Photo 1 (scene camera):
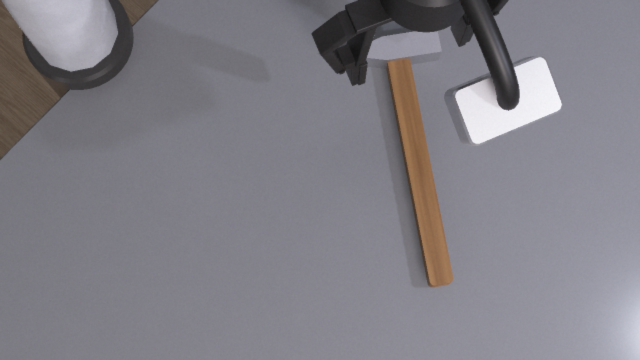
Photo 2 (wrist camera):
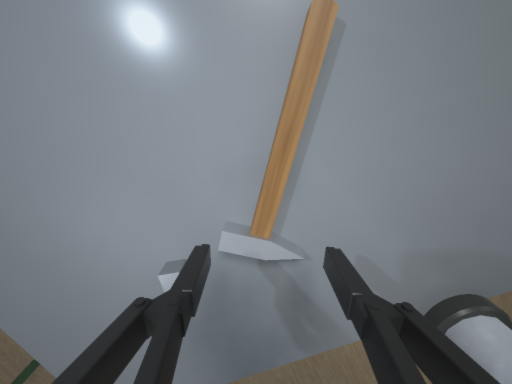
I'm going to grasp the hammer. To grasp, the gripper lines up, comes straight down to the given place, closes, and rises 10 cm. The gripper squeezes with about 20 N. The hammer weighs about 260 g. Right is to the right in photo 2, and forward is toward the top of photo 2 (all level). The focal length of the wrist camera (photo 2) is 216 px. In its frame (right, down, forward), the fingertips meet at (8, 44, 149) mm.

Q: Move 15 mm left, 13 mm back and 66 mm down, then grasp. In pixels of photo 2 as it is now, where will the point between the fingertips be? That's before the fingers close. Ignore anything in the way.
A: (249, 227)

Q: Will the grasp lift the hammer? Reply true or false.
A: true
